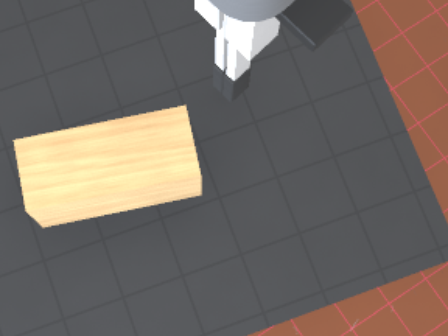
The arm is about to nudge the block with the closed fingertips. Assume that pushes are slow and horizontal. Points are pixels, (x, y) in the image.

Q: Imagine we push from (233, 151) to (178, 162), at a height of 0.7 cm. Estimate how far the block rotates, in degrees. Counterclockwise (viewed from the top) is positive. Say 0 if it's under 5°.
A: 0
